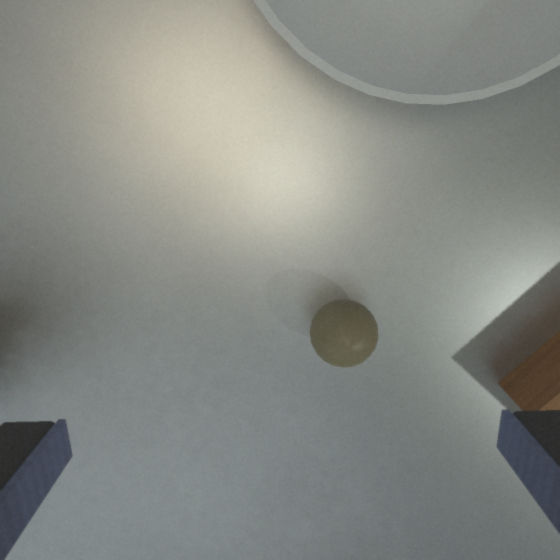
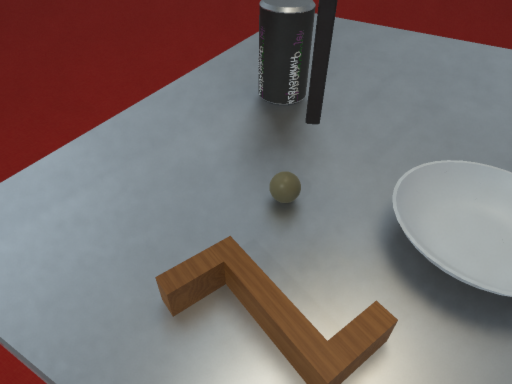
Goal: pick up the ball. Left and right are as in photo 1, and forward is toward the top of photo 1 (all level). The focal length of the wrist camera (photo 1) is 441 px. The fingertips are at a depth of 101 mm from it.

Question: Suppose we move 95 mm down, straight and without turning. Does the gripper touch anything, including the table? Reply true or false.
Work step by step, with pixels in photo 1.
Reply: Path of the gripper's tip: (283, 432) to (280, 296)
Height above the table: 107 mm to 12 mm
Nothing is in the way.
Answer: false

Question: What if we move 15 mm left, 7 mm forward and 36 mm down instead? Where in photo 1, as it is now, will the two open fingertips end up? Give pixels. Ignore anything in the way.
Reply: (69, 340) and (393, 332)

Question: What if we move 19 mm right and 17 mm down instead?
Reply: (168, 395) and (536, 387)
